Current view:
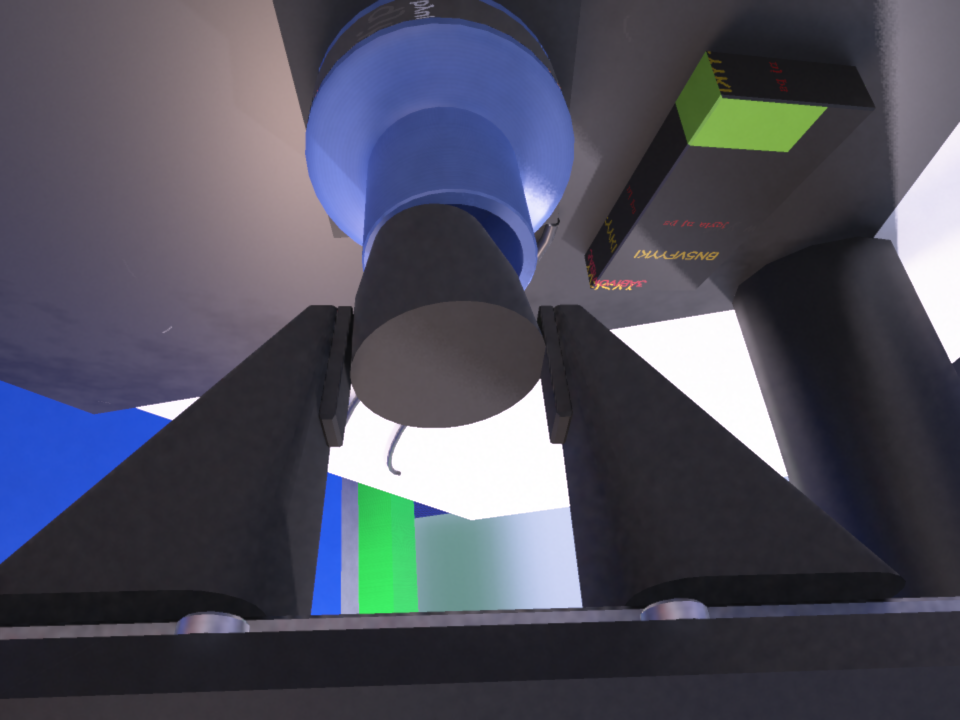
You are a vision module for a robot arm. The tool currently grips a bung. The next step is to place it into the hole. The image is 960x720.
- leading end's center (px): (431, 253)
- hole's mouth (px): (450, 265)
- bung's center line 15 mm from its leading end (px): (440, 311)
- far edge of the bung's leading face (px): (434, 296)
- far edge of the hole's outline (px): (453, 316)
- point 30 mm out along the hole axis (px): (461, 389)
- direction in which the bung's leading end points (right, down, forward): [-0.16, -0.75, 0.64]
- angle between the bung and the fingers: 7 deg
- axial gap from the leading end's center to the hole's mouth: 0.31 cm
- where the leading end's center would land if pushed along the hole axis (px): (430, 242)
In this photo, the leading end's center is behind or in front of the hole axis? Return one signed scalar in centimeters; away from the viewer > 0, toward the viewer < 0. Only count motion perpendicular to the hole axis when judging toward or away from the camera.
-0.59
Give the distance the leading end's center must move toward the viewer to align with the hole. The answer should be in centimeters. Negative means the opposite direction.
-0.59
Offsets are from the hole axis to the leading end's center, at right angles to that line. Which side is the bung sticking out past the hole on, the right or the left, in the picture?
left
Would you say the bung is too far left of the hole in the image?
Yes
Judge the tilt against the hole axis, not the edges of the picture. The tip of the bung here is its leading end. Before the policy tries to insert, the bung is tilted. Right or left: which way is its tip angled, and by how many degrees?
Left, 4 degrees
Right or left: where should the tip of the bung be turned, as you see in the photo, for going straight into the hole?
right
